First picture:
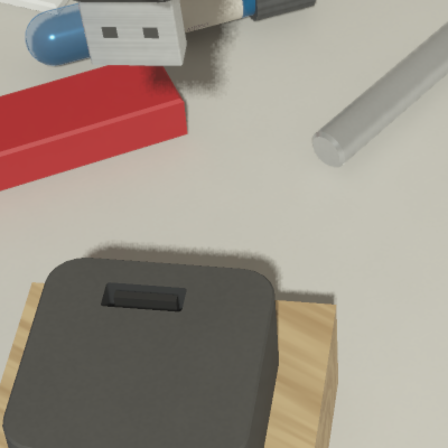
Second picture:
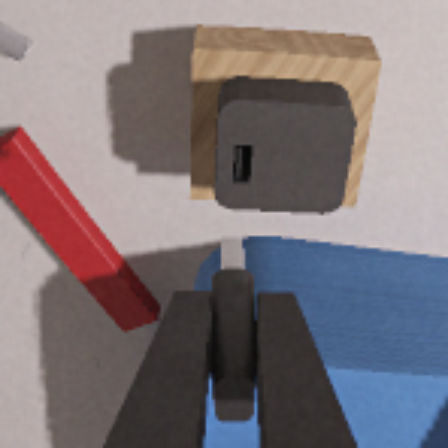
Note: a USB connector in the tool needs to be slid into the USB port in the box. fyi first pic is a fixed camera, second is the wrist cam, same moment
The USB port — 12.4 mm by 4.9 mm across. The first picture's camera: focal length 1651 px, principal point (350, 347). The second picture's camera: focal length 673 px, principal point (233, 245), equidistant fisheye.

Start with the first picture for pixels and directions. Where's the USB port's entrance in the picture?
(143, 297)

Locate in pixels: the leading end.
(139, 54)

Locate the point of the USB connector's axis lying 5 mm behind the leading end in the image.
(133, 25)

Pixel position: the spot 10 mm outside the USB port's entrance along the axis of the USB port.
(136, 251)

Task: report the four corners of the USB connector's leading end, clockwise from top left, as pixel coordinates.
(97, 43), (187, 43), (182, 67), (91, 66)

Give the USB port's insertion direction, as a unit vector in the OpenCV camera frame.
[0.01, 0.65, 0.76]

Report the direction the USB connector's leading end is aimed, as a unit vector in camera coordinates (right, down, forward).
[0.05, 0.62, 0.78]

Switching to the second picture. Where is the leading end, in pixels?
(231, 257)

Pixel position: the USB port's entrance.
(242, 164)

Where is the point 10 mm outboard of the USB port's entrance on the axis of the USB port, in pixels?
(242, 184)

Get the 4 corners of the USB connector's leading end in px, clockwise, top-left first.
(221, 236), (242, 236), (241, 277), (221, 277)

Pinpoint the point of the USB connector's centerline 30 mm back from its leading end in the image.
(234, 364)

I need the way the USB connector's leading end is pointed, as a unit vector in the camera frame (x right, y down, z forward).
[-0.02, -0.65, 0.76]

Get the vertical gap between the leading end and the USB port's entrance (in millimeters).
44.7 mm

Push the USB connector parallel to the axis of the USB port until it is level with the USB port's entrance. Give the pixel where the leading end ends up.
(233, 152)

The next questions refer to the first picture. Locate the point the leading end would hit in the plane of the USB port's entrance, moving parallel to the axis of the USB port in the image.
(171, 286)

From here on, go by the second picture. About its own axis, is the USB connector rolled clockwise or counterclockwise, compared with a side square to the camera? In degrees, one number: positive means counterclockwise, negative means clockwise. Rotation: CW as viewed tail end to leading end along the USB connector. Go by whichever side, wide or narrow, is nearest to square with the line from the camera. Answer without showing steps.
-1.7

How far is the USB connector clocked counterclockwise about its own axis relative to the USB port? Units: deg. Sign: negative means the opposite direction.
2.2

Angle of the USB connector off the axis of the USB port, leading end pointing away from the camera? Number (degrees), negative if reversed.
-2.1

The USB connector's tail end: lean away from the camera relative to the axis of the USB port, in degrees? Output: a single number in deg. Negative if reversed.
2.1

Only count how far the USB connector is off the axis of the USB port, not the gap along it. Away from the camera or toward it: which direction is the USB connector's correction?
Away from the camera.

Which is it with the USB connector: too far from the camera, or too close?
Too close to the camera, 3.9 mm.

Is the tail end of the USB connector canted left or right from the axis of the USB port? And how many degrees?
right, 1.7°

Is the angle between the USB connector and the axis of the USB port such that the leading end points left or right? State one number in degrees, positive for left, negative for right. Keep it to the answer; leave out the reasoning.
1.7

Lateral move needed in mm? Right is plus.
2.4 mm

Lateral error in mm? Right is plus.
-2.4 mm
